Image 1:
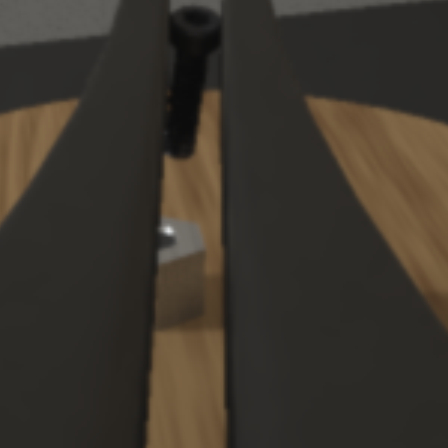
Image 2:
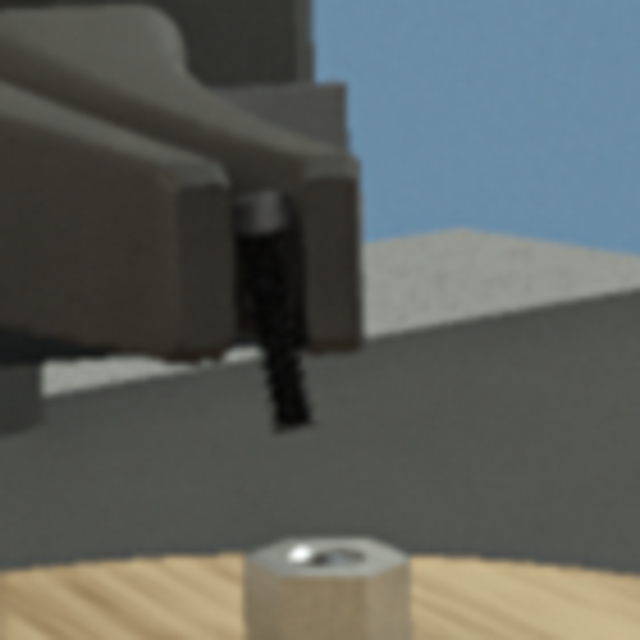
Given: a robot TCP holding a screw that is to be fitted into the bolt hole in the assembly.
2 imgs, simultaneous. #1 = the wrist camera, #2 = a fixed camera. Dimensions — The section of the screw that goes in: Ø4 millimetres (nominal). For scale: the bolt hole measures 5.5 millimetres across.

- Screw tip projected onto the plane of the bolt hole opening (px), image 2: (296, 563)
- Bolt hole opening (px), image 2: (327, 557)
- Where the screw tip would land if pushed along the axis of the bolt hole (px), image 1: (177, 235)
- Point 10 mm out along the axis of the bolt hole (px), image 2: (326, 433)
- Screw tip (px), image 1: (179, 150)
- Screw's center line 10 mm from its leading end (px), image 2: (271, 304)
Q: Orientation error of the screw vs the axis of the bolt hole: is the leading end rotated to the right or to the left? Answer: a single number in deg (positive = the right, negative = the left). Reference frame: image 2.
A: 10
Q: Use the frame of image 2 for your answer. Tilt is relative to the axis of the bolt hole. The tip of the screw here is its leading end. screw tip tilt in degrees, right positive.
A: 10
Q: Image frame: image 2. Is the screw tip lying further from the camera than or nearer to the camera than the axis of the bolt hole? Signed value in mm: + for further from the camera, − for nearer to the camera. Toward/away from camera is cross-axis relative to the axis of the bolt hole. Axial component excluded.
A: -1.7
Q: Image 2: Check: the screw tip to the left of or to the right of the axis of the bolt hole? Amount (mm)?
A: 2.4 mm left
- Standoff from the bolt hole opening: 10.6 mm
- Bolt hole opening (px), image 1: (153, 237)
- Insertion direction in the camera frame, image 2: [0.02, 0.99, 0.16]
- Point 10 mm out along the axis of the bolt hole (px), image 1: (154, 157)
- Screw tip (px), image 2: (295, 430)
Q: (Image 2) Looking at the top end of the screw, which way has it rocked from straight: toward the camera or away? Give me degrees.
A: Away from the camera, 13°
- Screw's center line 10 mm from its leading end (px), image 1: (188, 80)
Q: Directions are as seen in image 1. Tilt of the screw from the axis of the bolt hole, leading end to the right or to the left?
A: Left
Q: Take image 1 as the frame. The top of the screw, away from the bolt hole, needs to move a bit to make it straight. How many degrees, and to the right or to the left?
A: 5° to the left
